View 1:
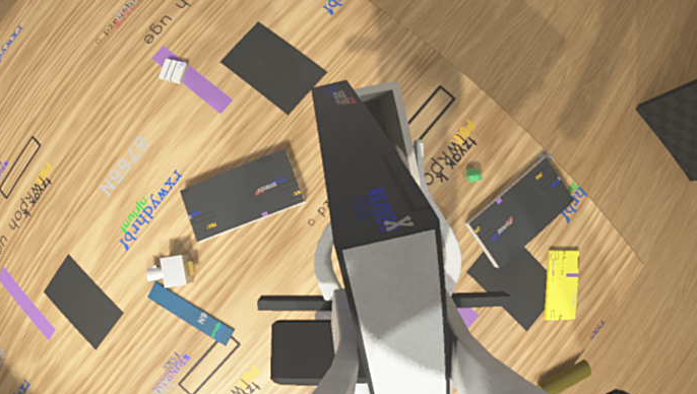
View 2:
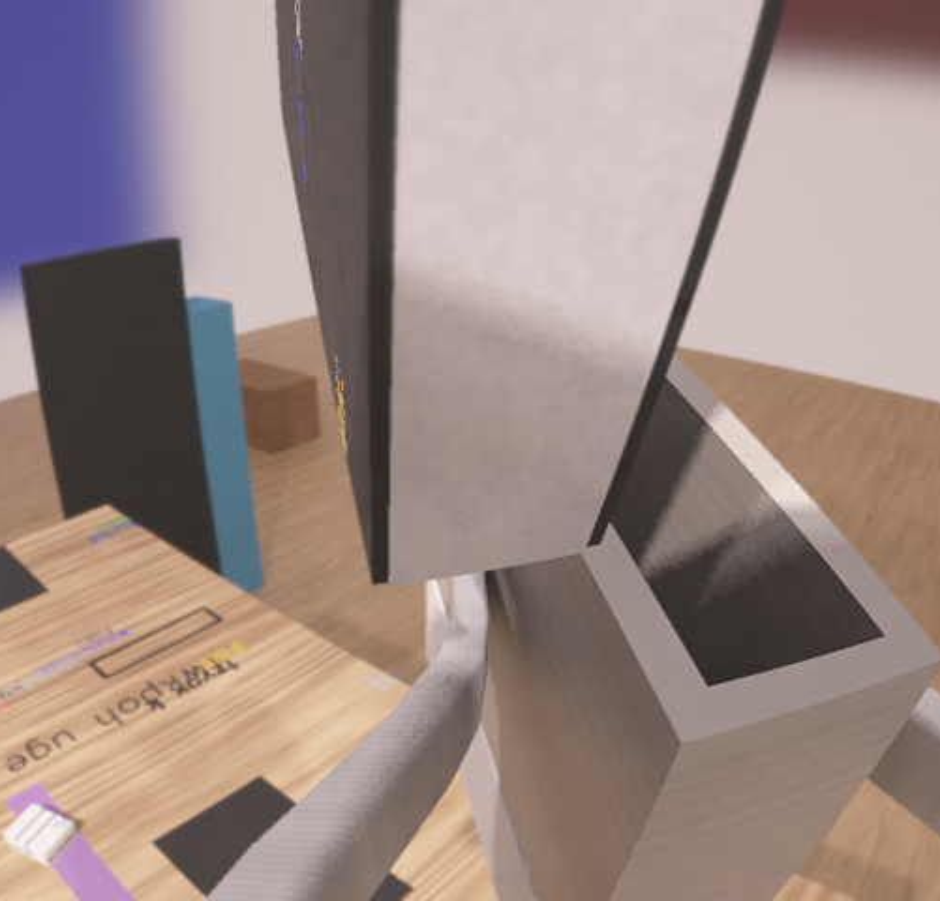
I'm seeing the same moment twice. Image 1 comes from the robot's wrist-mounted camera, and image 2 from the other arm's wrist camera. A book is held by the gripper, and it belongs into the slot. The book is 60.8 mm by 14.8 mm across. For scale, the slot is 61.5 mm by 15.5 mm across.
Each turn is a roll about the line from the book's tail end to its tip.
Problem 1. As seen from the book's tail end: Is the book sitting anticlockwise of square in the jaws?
yes
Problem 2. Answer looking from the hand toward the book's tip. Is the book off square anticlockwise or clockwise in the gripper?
anticlockwise
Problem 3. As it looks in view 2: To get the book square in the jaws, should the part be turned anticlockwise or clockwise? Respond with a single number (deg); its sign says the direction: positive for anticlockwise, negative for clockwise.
-15
